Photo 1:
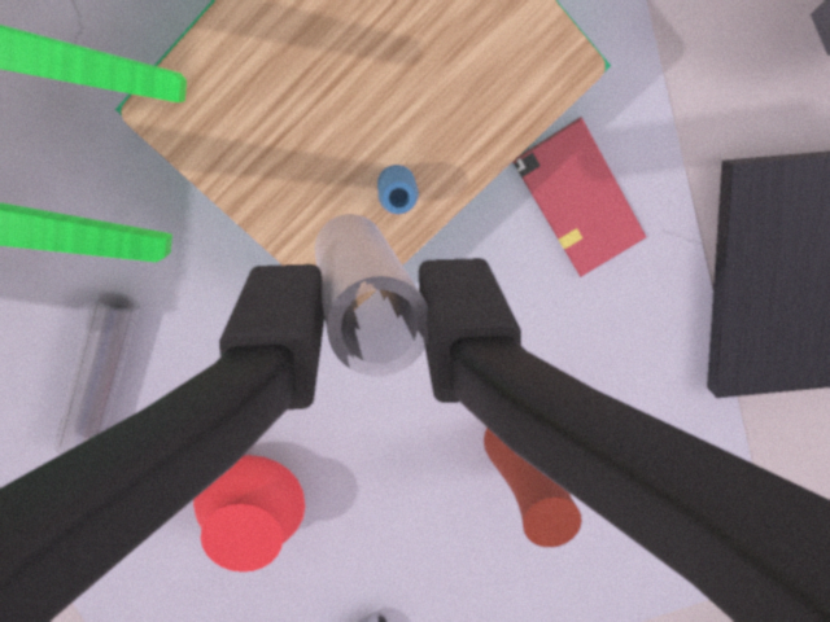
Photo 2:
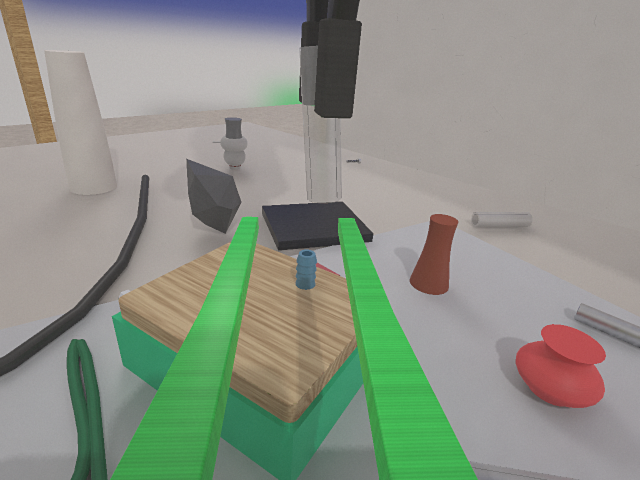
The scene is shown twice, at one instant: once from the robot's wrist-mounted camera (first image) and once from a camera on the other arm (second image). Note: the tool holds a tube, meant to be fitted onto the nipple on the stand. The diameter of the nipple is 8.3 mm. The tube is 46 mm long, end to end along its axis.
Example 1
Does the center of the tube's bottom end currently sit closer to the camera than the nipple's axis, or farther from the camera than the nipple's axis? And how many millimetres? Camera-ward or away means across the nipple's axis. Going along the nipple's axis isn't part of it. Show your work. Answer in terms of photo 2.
Photo 2: leading end at (324, 198), nipple at (307, 253)
Photo 1: leading end at (350, 248), nipple at (399, 198)
Let g be the gap along the axis, d the offset away from photo 2's camera, and s the offset to the right in photo 2
s ≈ 4.9 mm
In photo 2 it looks 18.9 mm out along the axis: 0.87 g + 0.49 d - 0.01 s = 18.9
In photo 1 it looks -9.6 mm across the axis (right is positive): 0.91 d - 0.41 s = -9.6
Solving: g = 26.5 mm, d = -8.3 mm
=> 8.3 mm closer
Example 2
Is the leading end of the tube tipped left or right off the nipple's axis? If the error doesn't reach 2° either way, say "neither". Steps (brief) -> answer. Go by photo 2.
Leading end at (324, 198)
20 mm back along its center line: (322, 137)
If it were straight, that would be at (329, 138)
The difference has a component of 6.7 px left
At about 3.18 px/mm, that's 6.7 / 3.18 = 2.1 mm
Its back end leans asin(2.1 / 20) = 6° that way, so its leading end points right
=> Right
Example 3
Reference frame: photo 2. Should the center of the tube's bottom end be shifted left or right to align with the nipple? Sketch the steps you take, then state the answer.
Leading end at (324, 198), nipple at (307, 253)
Gap along the axis ≈ 26.4 mm
Pushed straight on, it lands at (319, 265)
Its miss has a component of 12.8 px right
Scale that way ≈ 2.64 px/mm
Offset = 12.8 / 2.64 = 4.8 mm
=> Left
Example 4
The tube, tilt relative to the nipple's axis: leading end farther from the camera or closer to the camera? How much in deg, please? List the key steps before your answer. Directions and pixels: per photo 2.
If it were straight, the tube would be seen about 69° from end-on
It's seen about 73° from end-on
Its back end leans 73 - 69 = 4° farther from the camera, so its leading end points closer to the camera
=> 4° closer
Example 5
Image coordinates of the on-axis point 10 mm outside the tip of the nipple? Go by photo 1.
(401, 209)
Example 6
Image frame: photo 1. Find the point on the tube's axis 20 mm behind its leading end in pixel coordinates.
(360, 275)
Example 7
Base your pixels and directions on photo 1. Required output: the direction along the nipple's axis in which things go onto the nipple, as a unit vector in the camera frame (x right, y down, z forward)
[-0.06, -0.35, 0.93]
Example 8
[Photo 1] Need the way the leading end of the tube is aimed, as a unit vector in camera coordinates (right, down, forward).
[-0.15, -0.27, 0.95]
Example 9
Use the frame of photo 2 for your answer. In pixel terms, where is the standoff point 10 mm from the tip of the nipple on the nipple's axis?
(308, 230)
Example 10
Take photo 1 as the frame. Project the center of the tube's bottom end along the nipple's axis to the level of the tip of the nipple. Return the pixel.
(352, 211)
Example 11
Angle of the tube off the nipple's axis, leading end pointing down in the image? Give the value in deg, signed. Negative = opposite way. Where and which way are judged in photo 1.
5
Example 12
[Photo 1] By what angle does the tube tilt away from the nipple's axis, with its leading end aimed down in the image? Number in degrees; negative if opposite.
5
